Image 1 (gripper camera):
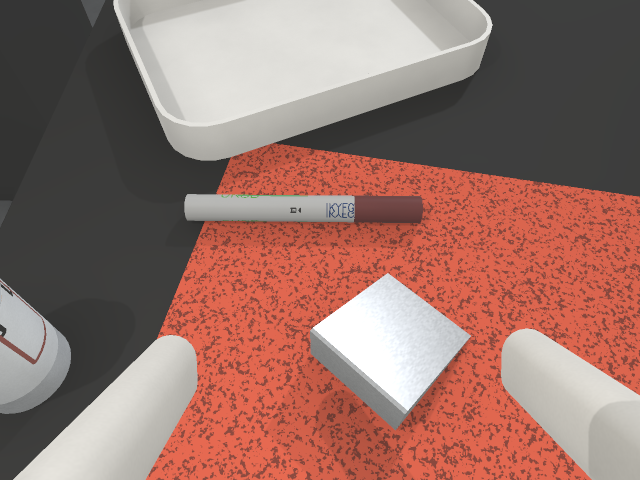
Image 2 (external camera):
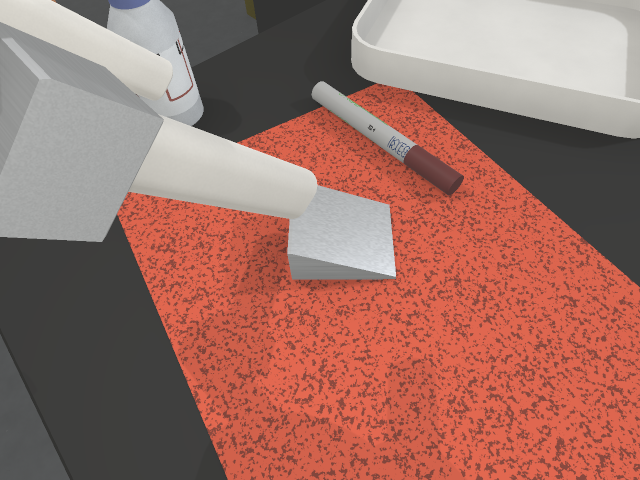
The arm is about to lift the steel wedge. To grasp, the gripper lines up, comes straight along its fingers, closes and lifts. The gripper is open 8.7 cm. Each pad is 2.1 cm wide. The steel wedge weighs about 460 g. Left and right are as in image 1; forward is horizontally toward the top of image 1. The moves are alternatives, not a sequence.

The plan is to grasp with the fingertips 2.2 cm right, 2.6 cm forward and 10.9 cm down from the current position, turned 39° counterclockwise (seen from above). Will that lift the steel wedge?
No

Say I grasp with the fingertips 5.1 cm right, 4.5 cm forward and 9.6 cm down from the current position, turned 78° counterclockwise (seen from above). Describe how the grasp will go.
It slips out as the fingers close.

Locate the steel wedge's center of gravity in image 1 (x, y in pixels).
(382, 350)
